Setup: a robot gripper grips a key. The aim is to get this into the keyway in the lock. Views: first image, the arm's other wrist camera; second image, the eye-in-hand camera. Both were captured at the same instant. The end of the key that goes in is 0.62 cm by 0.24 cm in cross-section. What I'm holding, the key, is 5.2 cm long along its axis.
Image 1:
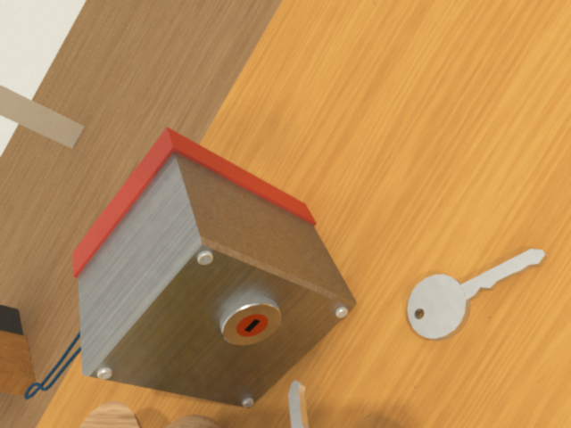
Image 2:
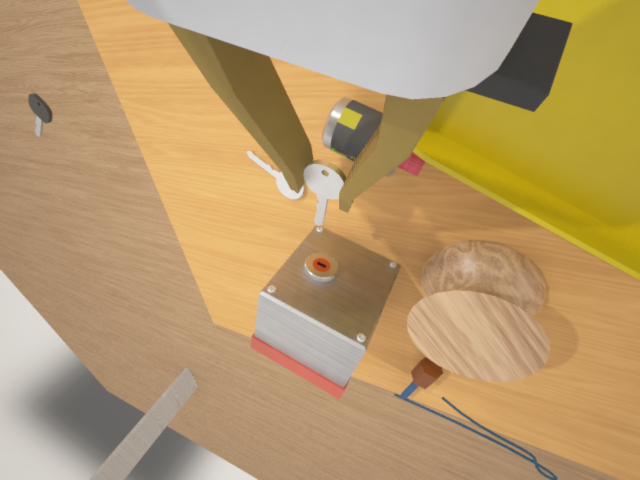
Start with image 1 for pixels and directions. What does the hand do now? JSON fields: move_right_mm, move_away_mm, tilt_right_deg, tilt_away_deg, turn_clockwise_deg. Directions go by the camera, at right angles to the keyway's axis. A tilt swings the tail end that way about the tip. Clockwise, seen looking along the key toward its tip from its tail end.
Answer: {"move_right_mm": -7.2, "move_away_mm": 6.0, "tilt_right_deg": 11, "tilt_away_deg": 12, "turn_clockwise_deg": 3}
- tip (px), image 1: (296, 383)
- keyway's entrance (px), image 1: (252, 325)
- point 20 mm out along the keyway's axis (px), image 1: (268, 370)
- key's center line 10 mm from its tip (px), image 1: (299, 409)
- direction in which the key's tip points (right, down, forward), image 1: [-0.08, -0.50, 0.86]
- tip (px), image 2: (318, 224)
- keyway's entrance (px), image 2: (321, 264)
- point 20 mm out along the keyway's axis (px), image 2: (327, 244)
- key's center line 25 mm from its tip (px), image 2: (322, 198)
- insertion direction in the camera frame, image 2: [-0.19, 0.71, 0.68]
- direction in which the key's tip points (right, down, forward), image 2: [-0.09, 0.50, 0.86]
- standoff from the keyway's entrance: 32.0 mm
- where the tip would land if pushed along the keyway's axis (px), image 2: (309, 259)
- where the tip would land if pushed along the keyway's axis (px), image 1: (267, 308)
